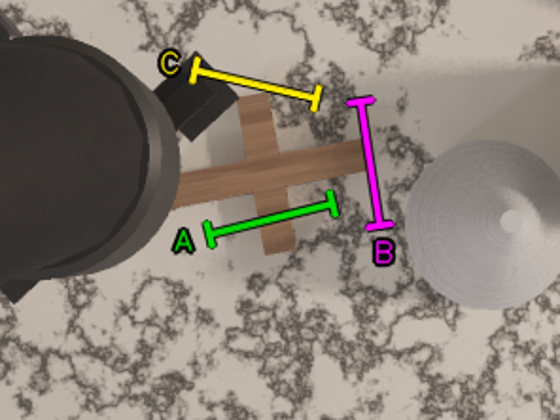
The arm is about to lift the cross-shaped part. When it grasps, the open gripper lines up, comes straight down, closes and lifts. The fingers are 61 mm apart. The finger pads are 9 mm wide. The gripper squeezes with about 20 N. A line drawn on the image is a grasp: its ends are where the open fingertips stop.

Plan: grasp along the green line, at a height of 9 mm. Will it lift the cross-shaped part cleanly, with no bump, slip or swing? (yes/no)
yes
